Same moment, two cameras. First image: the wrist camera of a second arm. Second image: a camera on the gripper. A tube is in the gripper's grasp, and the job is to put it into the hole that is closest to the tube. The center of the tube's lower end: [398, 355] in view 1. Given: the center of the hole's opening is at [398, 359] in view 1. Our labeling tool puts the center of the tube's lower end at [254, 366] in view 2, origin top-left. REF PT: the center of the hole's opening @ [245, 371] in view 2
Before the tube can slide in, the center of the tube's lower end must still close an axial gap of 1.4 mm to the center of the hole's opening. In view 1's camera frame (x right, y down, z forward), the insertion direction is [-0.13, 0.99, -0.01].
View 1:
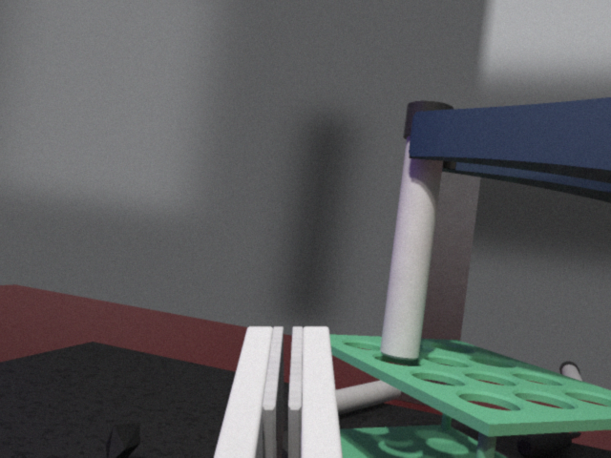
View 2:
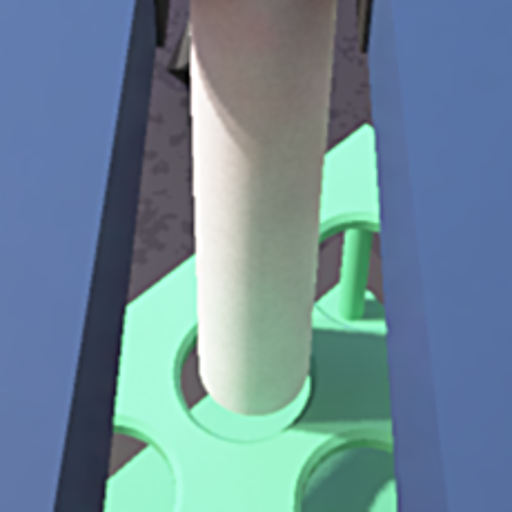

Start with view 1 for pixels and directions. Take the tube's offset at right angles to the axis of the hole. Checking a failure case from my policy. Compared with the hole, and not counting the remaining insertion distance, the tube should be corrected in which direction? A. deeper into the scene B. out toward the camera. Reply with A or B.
B
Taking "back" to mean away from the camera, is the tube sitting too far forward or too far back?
too far back
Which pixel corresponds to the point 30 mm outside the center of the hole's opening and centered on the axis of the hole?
[407, 287]
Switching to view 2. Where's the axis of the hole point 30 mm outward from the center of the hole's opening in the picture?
[247, 251]
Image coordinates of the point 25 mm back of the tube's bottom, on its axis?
[256, 267]
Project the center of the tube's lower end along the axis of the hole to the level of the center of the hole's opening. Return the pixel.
[254, 371]
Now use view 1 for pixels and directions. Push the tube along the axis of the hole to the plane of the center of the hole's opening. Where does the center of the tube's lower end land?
[398, 359]
